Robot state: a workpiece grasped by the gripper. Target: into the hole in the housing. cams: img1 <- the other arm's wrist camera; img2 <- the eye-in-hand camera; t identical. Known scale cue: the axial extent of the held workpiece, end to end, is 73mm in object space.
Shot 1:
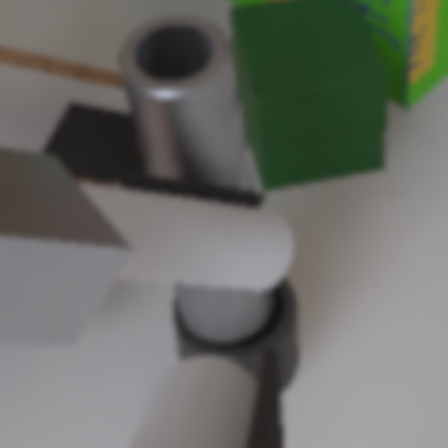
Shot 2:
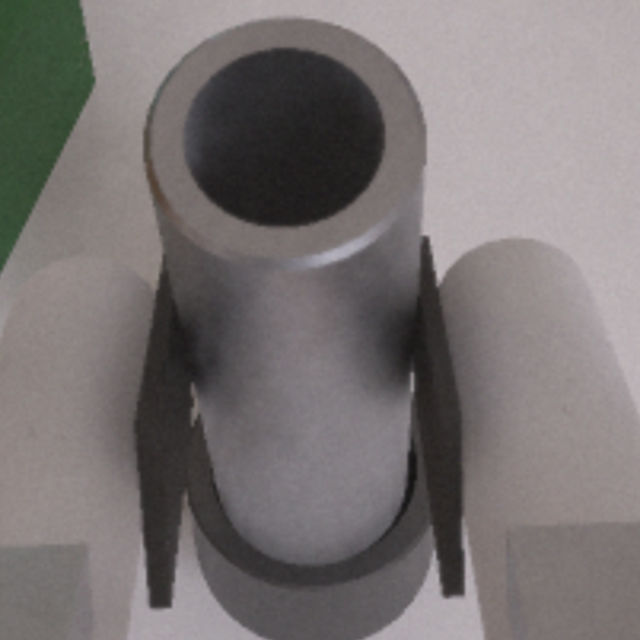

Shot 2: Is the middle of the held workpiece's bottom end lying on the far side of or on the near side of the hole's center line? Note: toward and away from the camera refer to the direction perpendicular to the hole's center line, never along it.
near side
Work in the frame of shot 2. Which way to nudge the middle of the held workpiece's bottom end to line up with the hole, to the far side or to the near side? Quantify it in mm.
1.8 mm to the far side
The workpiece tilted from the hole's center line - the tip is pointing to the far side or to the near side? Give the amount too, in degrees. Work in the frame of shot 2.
3.7° to the far side
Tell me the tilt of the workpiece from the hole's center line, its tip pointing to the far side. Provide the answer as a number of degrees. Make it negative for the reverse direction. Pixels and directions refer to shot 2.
3.7
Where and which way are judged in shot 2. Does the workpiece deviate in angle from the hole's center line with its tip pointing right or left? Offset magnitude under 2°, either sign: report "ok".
ok
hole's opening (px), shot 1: [234, 306]
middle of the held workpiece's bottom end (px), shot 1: [226, 303]
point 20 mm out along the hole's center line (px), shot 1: [229, 247]
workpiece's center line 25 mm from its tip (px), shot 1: [210, 229]
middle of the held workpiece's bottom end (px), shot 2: [311, 472]
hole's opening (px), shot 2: [313, 464]
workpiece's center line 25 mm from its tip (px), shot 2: [304, 385]
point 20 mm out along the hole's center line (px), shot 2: [312, 383]
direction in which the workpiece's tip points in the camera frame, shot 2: [0.04, 0.42, 0.91]
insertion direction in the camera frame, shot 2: [0.02, 0.48, 0.88]
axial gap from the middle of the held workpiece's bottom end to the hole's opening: 2.4 mm
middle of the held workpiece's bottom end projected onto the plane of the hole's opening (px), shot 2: [311, 481]
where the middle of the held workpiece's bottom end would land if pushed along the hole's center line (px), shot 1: [226, 310]
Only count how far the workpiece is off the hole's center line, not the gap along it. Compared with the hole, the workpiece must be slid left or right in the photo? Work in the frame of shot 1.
Right
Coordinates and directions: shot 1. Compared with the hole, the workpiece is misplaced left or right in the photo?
Left
